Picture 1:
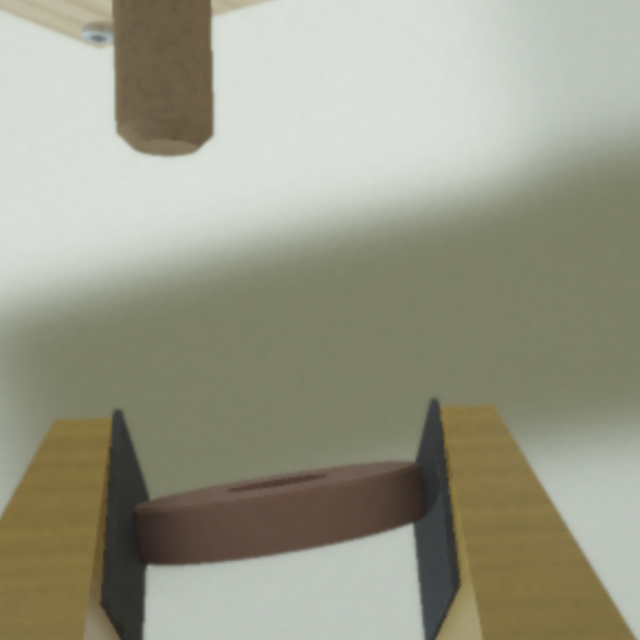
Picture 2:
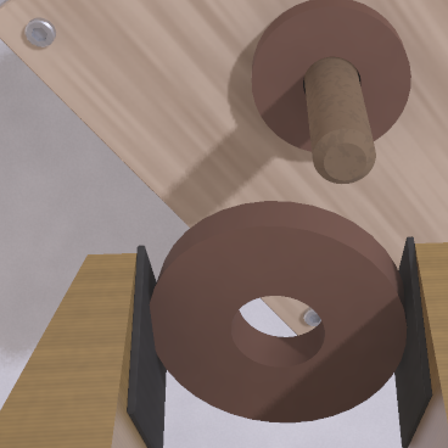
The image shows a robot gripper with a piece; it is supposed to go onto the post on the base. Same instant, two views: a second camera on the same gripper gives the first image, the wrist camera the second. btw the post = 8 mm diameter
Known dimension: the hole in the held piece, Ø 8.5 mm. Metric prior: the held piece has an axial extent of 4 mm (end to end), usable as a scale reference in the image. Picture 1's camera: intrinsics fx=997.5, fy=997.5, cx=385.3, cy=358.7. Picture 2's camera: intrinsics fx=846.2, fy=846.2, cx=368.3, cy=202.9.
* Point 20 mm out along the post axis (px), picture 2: (361, 257)
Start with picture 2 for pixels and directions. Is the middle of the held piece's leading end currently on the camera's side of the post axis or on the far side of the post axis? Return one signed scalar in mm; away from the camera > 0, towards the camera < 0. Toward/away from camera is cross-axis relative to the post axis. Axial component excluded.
-1.2
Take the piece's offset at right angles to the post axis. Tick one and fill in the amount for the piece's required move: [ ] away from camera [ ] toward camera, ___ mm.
Away from camera, 1.2 mm
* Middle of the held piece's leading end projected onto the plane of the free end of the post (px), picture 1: (268, 149)
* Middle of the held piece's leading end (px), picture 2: (282, 303)
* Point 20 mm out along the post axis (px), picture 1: (171, 393)
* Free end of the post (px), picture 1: (165, 148)
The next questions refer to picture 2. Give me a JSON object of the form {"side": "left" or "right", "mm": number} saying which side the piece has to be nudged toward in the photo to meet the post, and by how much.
{"side": "right", "mm": 8.2}
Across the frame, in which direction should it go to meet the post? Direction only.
right
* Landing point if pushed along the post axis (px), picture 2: (277, 160)
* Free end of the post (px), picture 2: (345, 162)
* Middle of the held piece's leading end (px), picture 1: (277, 482)
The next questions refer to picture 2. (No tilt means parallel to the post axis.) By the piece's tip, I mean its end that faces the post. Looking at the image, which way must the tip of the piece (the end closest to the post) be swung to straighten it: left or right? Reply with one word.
left
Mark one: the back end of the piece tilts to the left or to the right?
left
